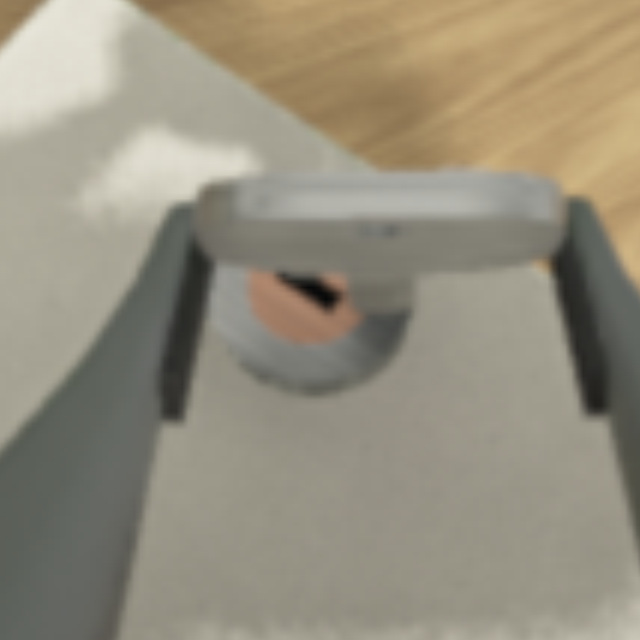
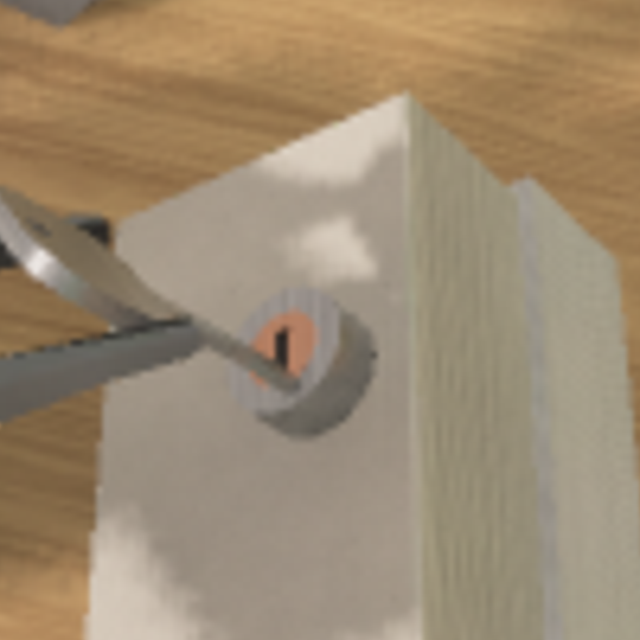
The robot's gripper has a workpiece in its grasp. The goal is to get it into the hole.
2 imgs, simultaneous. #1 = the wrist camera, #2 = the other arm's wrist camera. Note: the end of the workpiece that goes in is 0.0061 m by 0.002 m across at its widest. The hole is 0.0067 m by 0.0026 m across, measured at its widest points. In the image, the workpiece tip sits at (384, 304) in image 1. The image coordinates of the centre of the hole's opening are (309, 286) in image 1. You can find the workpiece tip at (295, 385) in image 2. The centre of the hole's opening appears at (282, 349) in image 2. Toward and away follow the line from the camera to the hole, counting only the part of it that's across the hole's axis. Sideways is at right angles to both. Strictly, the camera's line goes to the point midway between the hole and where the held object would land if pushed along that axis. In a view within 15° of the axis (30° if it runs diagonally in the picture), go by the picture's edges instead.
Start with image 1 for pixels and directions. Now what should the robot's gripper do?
Swing the workpiece's rear end 4.5° up in the image, pivoting on its tip. Turn it 35.8° clockwise, as seen from its rear end. Shift the workpiece 7.2 mm left and 1.9 mm up in the image. Then guide it straight in.
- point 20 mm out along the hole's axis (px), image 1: (299, 236)
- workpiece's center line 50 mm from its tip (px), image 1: (379, 209)
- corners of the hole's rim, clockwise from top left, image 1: (289, 257), (345, 294), (329, 315), (273, 277)
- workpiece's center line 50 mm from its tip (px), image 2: (33, 238)
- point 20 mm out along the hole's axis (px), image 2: (194, 285)
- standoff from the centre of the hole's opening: 0.2 mm
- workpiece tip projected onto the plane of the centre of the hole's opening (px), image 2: (296, 386)
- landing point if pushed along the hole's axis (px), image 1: (384, 305)
